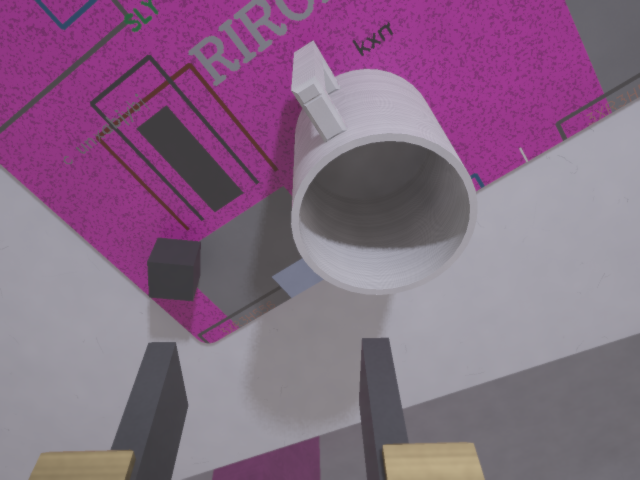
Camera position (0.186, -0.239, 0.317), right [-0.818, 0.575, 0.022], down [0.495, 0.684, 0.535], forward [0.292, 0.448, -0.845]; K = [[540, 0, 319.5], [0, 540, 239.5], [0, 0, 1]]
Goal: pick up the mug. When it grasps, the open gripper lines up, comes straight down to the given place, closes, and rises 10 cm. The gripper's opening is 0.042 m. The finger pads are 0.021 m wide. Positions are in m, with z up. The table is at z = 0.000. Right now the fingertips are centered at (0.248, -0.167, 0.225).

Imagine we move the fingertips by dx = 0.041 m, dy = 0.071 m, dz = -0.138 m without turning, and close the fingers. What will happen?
A finger hits the mug on the way in.

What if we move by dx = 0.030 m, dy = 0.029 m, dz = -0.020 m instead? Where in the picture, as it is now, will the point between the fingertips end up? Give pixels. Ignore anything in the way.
(255, 417)

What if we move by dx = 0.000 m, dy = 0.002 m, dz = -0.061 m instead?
(284, 238)

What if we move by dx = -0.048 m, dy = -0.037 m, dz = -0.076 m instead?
(335, 43)

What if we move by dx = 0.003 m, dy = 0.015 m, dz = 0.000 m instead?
(298, 410)

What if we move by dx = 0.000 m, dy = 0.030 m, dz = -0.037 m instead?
(336, 340)

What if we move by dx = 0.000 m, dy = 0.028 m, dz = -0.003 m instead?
(337, 424)

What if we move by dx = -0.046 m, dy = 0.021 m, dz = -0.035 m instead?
(449, 254)

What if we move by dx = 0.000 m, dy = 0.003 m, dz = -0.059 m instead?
(286, 244)
